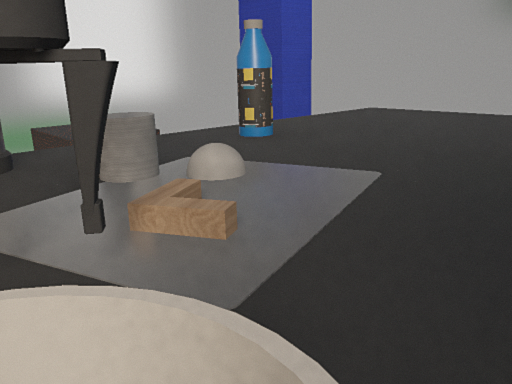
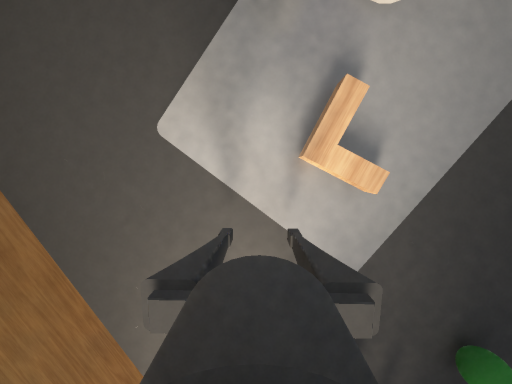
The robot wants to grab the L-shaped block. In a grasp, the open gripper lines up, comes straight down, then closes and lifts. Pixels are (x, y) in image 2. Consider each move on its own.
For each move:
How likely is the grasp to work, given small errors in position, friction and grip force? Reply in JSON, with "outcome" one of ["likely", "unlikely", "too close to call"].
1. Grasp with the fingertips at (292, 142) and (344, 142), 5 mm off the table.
{"outcome": "likely"}
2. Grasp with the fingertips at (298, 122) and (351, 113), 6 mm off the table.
{"outcome": "unlikely"}
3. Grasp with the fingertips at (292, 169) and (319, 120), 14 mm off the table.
{"outcome": "unlikely"}
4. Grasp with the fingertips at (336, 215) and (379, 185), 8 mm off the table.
{"outcome": "unlikely"}
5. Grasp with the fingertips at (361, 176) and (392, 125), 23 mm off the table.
{"outcome": "unlikely"}
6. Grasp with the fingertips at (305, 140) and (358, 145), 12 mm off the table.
{"outcome": "too close to call"}
